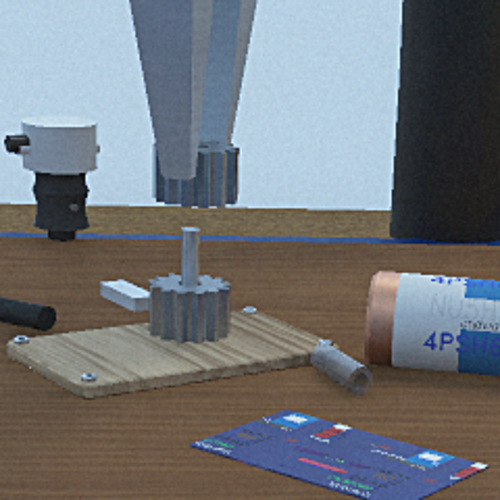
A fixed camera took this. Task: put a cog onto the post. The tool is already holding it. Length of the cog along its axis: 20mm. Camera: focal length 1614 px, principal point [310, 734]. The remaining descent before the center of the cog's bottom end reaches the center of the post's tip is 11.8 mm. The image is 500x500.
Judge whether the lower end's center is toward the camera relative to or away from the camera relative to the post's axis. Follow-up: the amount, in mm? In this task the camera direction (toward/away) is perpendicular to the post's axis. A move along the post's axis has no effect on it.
Can't tell exactly from this view: somewhere between 13.0 mm toward and 4.0 mm away. A closer look or another angle would help.
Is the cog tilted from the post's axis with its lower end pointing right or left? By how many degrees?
left, 0.1°
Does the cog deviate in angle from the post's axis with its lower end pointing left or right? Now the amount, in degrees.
left, 0.1°
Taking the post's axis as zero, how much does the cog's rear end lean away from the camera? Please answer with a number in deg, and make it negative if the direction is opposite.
+0.4
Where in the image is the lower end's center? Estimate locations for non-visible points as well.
[195, 199]
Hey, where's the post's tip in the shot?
[190, 229]
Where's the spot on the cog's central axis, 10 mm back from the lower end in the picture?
[196, 172]
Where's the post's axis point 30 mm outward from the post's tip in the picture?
[191, 148]
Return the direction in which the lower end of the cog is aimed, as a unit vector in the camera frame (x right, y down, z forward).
[-0.05, 0.88, 0.48]
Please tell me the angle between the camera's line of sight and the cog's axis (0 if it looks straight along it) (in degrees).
79.6°
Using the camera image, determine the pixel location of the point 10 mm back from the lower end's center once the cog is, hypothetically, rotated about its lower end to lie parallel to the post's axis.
[195, 172]
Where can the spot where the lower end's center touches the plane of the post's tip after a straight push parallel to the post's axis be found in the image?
[195, 231]
